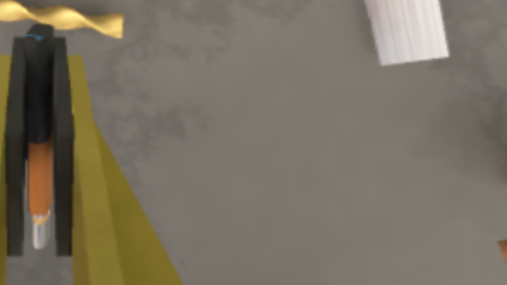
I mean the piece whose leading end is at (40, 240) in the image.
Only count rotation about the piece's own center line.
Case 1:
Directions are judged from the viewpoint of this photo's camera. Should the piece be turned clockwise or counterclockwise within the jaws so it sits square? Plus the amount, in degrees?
16.8° counterclockwise

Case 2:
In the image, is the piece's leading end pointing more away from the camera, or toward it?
Away
